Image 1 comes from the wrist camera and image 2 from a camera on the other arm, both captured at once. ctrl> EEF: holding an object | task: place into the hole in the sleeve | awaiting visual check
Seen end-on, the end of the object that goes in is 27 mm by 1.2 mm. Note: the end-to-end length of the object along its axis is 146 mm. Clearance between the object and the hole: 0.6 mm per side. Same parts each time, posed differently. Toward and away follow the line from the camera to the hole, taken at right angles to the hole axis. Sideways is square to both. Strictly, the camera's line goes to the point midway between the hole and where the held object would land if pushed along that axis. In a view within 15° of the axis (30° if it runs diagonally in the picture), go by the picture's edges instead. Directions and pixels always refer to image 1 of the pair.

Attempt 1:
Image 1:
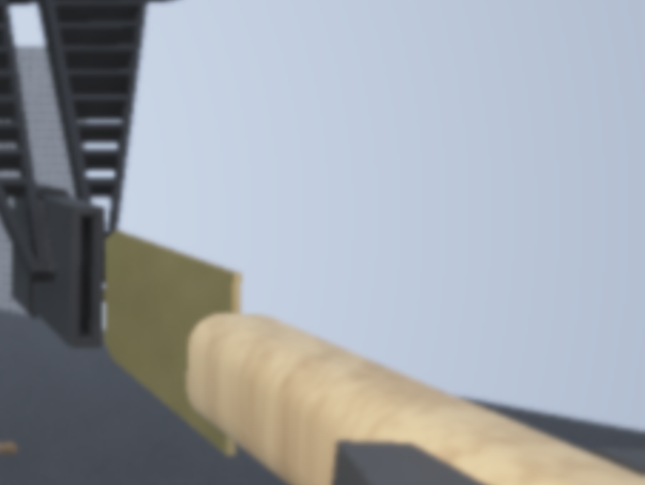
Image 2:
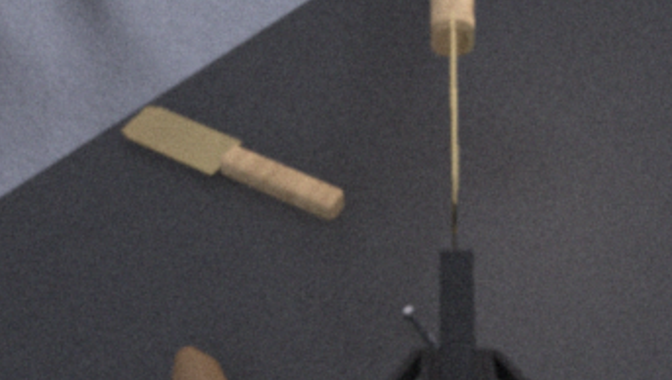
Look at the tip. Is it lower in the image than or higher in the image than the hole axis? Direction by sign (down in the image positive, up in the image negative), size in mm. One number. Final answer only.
0.0
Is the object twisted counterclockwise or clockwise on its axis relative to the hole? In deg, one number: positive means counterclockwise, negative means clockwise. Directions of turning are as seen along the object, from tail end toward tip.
0
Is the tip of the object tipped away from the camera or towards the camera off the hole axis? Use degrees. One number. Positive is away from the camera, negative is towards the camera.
0
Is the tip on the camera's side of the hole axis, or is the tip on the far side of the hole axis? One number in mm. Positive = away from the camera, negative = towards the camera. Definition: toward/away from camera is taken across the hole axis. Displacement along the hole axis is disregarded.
0.0

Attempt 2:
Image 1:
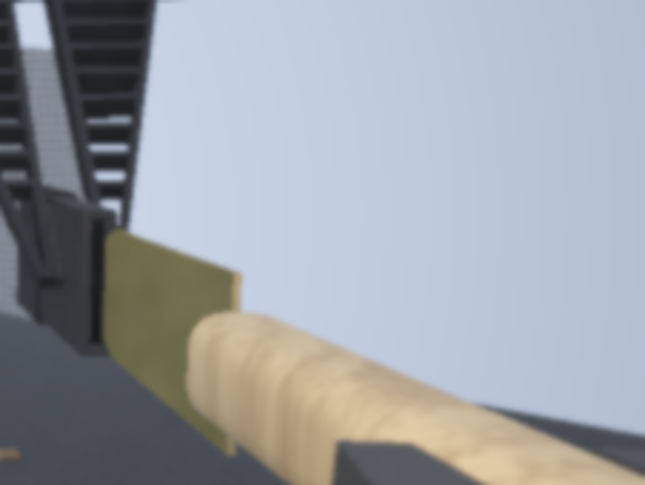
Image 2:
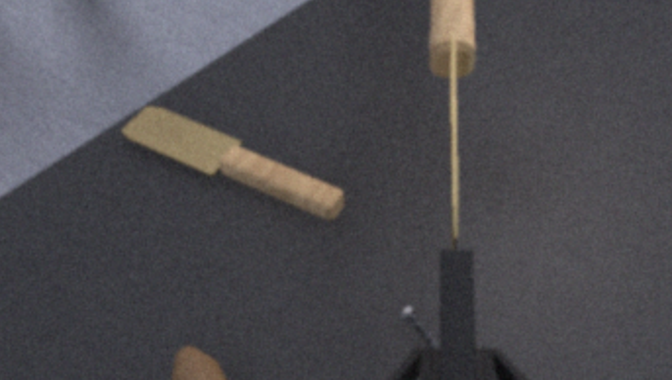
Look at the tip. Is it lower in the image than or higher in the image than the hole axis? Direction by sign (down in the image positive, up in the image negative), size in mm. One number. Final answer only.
-0.1
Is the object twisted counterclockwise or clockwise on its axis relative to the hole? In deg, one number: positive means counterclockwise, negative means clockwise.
0
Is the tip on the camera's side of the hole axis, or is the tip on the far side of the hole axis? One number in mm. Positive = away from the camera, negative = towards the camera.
0.0

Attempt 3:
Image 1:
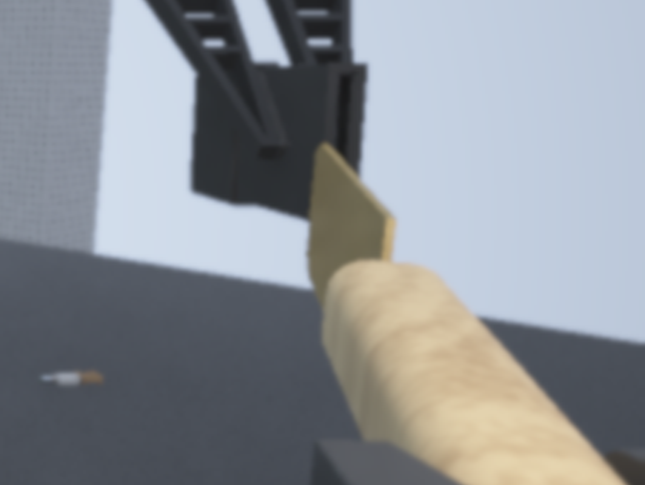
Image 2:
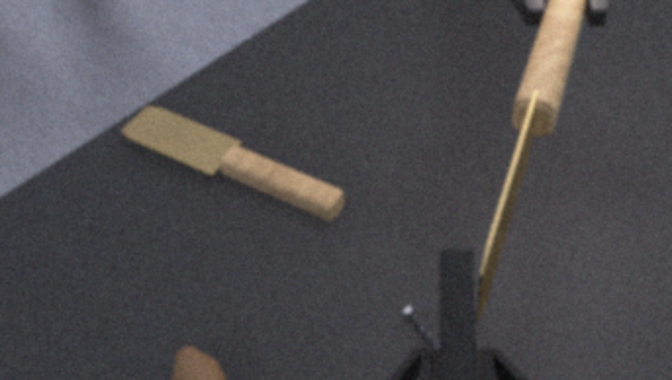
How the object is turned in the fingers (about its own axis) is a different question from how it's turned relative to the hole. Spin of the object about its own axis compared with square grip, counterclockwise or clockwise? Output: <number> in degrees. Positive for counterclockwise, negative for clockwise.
1
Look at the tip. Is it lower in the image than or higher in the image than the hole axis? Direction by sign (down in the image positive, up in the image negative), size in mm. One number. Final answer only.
12.6
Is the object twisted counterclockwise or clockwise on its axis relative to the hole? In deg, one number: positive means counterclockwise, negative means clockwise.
0
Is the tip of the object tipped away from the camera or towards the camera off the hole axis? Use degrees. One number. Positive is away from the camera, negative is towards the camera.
15
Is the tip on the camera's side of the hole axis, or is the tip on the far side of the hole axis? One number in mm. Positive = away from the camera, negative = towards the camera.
-3.9

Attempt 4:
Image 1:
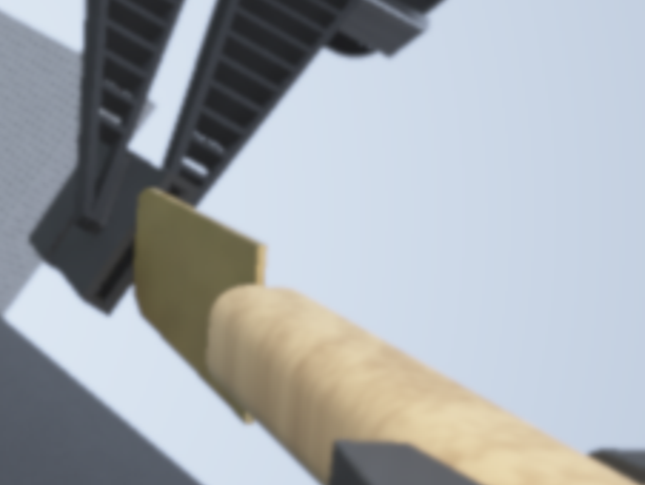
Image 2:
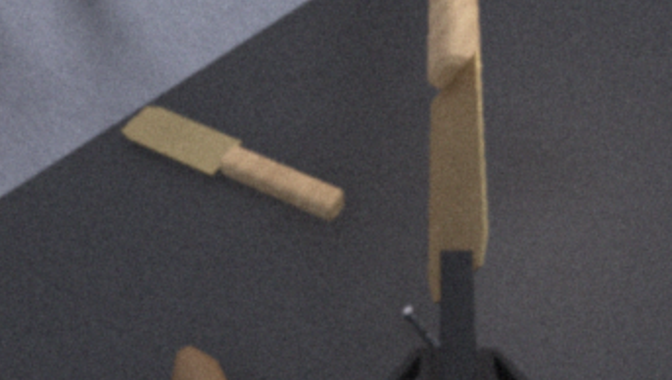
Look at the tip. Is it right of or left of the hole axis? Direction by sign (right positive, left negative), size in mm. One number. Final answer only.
-0.4
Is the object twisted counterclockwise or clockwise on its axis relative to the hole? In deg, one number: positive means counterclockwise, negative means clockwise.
31
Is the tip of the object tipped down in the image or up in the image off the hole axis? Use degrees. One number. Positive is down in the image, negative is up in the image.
0
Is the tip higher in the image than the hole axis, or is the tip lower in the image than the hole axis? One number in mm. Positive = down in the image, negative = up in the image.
0.0

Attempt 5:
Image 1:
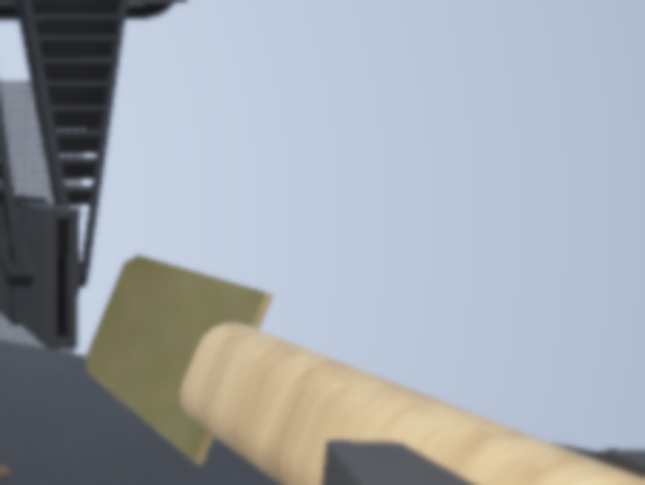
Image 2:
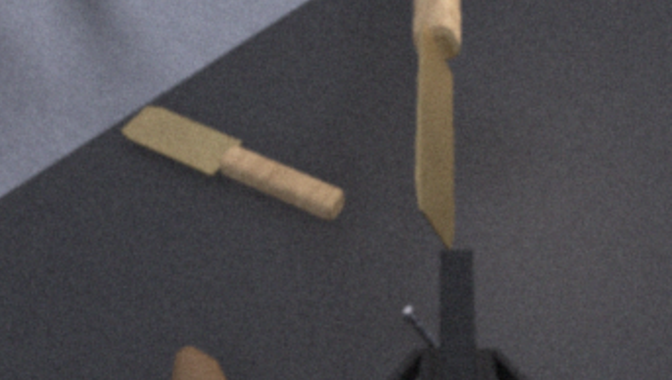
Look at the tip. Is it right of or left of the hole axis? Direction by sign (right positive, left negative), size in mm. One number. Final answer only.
5.1
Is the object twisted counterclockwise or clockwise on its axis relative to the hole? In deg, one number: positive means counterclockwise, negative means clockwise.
-20
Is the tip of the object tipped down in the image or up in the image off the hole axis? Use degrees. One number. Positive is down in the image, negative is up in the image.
0
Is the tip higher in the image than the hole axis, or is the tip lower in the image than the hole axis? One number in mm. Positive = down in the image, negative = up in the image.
4.5

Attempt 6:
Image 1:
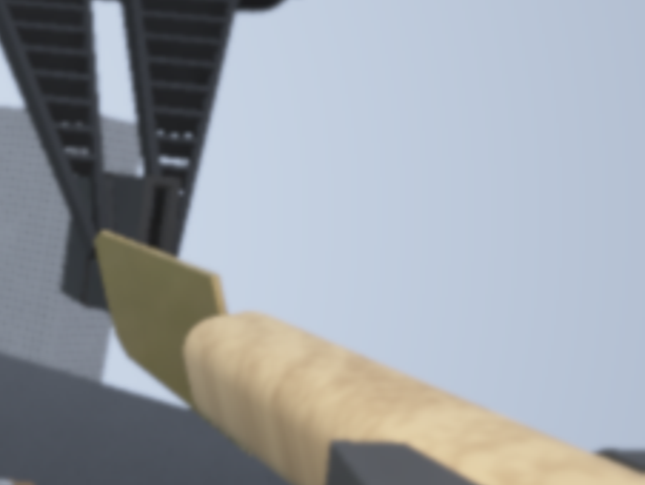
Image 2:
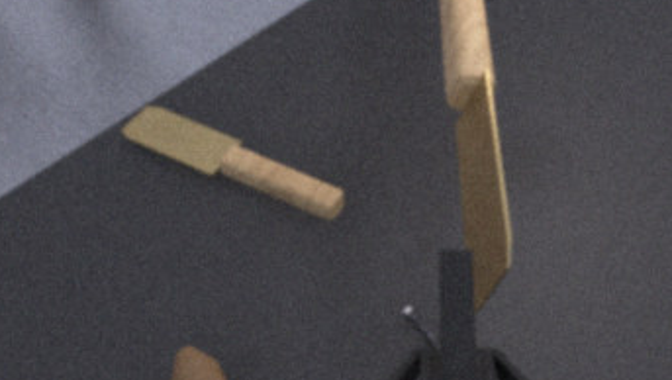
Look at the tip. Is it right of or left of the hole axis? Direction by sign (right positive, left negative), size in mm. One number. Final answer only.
-10.5
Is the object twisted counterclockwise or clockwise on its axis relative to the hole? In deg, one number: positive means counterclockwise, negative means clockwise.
20
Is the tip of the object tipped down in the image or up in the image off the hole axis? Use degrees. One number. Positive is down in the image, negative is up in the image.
-3
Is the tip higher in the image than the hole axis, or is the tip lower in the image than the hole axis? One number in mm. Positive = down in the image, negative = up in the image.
7.8
